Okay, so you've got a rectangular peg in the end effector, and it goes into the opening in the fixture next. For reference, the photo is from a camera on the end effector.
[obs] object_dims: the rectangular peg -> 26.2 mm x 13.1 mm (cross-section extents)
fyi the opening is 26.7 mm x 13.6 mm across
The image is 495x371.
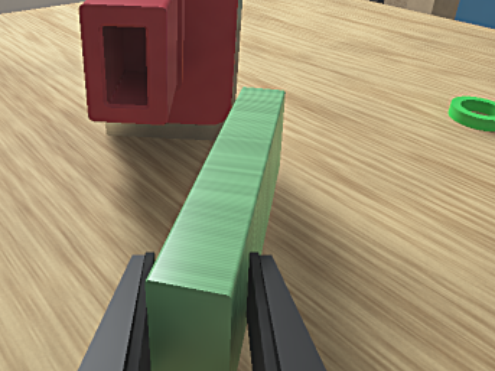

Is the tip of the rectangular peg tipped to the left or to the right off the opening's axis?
right

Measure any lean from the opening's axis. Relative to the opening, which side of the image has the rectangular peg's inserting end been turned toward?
Right
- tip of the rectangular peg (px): (261, 127)
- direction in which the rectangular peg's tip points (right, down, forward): [0.25, -0.39, 0.89]
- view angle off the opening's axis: 24°
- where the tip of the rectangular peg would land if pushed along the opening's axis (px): (259, 114)
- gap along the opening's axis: 0.0094 m

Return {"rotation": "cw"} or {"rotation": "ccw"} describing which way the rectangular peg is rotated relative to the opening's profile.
{"rotation": "ccw"}

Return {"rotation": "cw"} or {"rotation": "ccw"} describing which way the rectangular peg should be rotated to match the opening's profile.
{"rotation": "cw"}

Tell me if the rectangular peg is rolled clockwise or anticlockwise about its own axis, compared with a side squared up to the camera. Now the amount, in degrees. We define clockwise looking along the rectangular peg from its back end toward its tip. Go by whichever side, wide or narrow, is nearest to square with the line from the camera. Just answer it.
anticlockwise, 13°

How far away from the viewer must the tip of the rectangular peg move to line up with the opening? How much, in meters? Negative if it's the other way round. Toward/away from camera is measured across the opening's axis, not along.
-0.0086

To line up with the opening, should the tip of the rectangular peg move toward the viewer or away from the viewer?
toward
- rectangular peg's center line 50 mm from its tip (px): (229, 224)
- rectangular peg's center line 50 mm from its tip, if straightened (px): (276, 237)
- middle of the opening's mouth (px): (125, 68)

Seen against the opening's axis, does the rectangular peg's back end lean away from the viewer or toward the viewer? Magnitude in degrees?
toward, 1°
